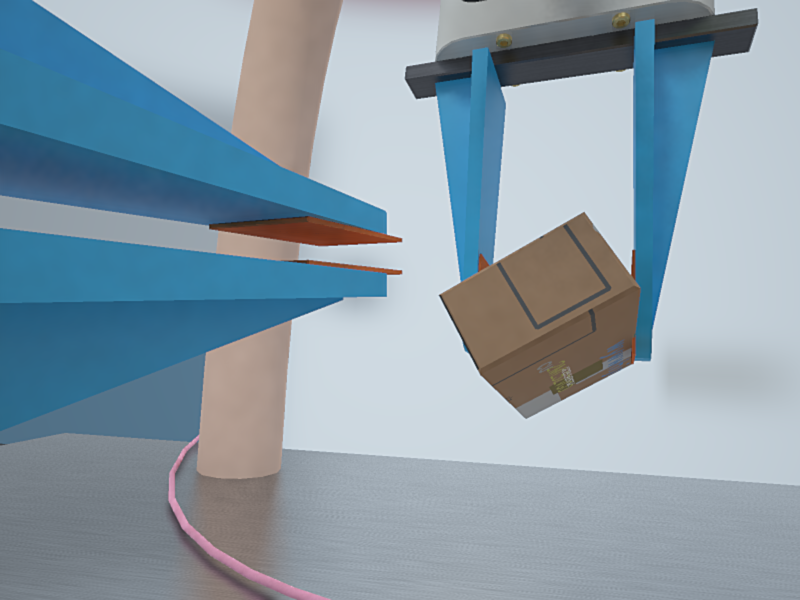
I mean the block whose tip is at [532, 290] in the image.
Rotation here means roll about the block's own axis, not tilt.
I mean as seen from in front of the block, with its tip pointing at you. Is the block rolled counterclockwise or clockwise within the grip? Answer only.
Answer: counterclockwise
